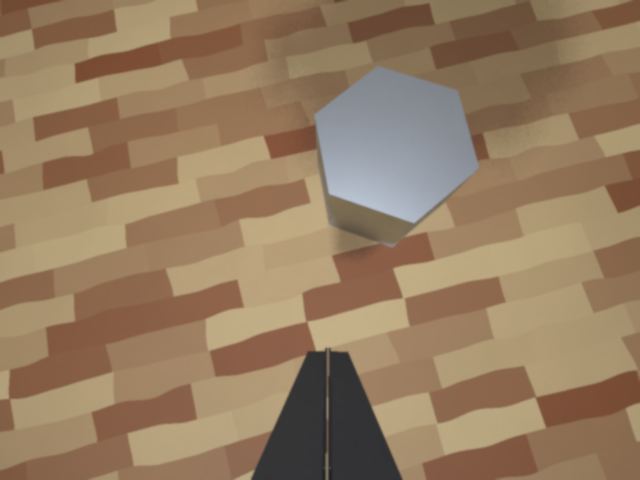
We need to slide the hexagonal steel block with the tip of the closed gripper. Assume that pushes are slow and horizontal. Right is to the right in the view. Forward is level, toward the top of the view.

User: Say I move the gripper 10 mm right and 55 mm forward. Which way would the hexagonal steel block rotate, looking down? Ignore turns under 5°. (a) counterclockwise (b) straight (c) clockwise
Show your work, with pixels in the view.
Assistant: The push goes from (327, 366) to (365, 152).
In the view, it goes mostly up.
The center of mass is at (385, 165). Projected to the push's height, it's at (392, 148).
The push's line passes left of the center of mass.
Pushing up, left of the center of mass, turns it clockwise.
Answer: c

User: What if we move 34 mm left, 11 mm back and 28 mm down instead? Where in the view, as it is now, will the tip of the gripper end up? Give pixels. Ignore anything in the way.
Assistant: (217, 391)

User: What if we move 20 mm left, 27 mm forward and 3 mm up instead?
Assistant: (244, 252)
